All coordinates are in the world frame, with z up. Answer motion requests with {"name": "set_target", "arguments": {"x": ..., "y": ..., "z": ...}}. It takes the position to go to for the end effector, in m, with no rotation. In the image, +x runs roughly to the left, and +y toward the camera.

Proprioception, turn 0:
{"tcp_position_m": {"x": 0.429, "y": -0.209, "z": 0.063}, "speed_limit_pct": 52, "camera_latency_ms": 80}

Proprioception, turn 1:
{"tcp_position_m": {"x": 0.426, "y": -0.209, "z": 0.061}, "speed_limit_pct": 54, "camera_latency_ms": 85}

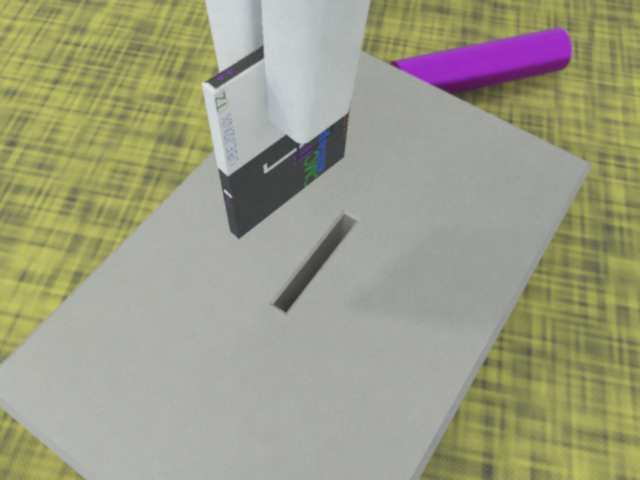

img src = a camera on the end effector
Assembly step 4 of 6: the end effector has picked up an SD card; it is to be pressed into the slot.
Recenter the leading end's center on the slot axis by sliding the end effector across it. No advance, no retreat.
{"name": "set_target", "arguments": {"x": 0.421, "y": -0.209, "z": 0.061}}

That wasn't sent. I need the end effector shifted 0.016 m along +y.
{"name": "set_target", "arguments": {"x": 0.426, "y": -0.193, "z": 0.061}}
